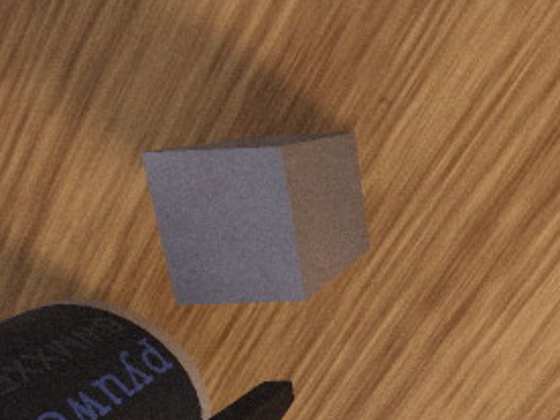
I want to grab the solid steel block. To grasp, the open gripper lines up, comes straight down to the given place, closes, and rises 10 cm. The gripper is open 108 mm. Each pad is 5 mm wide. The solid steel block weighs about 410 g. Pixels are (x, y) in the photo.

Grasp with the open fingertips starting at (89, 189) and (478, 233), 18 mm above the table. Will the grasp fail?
No.
